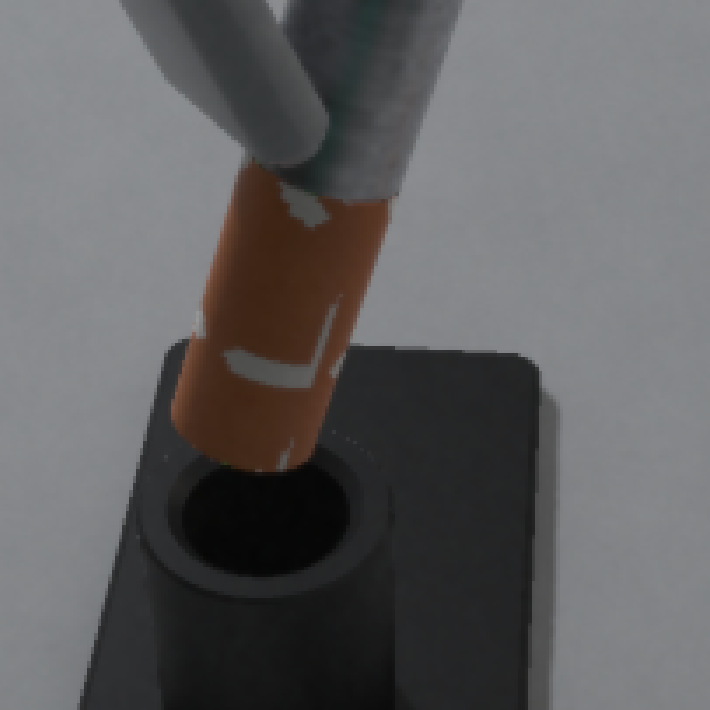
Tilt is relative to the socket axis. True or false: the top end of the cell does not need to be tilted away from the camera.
True
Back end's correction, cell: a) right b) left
b
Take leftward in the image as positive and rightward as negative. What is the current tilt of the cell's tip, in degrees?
18°
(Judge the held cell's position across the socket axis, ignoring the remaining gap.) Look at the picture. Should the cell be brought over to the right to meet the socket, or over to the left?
right
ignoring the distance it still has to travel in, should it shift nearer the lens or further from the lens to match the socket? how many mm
further from the lens, 4.1 mm
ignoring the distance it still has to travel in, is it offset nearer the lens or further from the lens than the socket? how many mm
nearer the lens, 4.1 mm
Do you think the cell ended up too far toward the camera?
Yes
